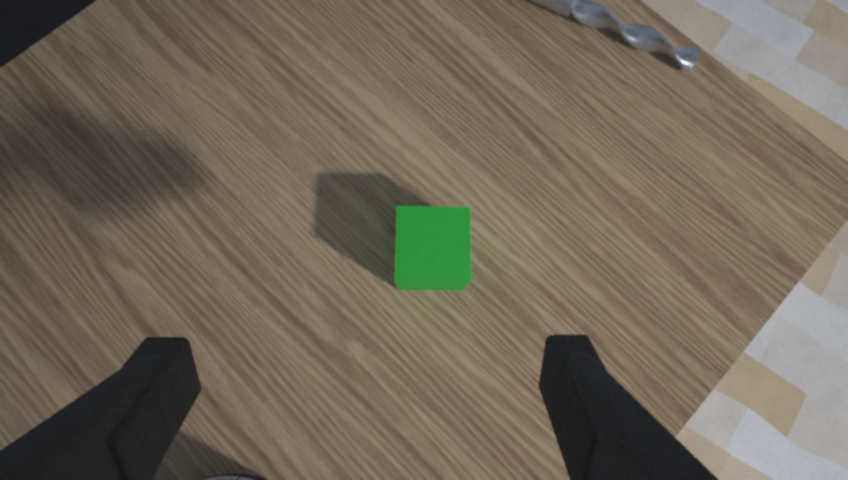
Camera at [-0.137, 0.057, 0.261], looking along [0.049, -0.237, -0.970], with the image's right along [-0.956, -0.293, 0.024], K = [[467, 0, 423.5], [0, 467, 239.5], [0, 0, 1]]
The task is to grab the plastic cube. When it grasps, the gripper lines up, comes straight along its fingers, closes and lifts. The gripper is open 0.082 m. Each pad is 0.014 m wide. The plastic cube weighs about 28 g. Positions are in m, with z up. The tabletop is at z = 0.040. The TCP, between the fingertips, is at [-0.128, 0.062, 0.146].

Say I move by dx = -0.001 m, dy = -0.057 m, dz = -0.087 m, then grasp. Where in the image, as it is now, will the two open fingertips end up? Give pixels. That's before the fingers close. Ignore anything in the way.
[338, 235] and [521, 235]

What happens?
It's held firmly, and lifts cleanly.

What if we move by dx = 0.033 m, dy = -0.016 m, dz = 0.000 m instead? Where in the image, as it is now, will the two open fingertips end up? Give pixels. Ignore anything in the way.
[99, 258] and [429, 258]

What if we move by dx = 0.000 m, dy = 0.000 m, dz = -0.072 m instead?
[280, 361] and [491, 359]
